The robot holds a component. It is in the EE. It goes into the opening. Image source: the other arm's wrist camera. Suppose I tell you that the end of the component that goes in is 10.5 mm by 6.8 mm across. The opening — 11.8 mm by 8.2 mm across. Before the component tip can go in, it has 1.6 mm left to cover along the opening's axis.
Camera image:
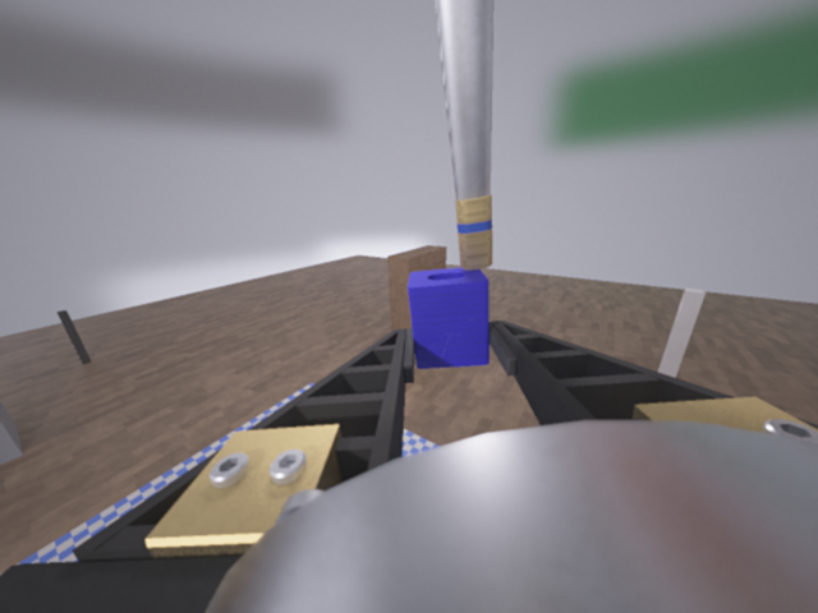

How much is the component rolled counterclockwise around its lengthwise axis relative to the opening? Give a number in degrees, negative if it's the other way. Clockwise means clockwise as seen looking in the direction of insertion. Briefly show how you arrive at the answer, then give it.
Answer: Across its leading end, its midline runs from (461, 267) to (491, 263)
Matched to the opening, that would run from (461, 267) to (491, 263)
So it's rolled about 0°
Final answer: 0
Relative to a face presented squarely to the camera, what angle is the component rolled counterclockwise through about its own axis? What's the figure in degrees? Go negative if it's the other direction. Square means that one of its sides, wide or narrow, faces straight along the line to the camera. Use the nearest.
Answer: +9
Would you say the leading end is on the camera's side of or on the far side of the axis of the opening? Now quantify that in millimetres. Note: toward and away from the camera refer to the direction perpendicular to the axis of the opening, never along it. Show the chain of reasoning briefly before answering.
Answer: Leading end at (476, 265), opening at (445, 276)
Gap along the axis ≈ 1.6 mm
Pushed straight in, it lands at (476, 270)
Its miss has a component of 4.2 px away from the camera
Scale that way ≈ 0.75 px/mm
Offset = 4.2 / 0.75 = 5.6 mm
Final answer: far side, 5.6 mm
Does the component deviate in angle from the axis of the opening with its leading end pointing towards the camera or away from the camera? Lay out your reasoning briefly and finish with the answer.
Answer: Leading end at (476, 265)
50 mm back along its center line: (467, 73)
If it were straight, that would be at (471, 81)
The difference has a component of 12.2 px towards the camera
At about 1.55 px/mm, that's 12.2 / 1.55 = 7.9 mm
Its back end leans asin(7.9 / 50) = 9° that way, so its leading end points away from the camera
Final answer: away
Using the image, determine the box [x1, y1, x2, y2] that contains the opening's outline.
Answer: [427, 272, 464, 280]
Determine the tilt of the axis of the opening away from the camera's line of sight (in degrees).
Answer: 76°
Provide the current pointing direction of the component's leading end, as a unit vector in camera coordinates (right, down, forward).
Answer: [0.16, 0.87, 0.47]
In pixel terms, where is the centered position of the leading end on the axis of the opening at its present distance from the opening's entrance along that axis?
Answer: (445, 271)
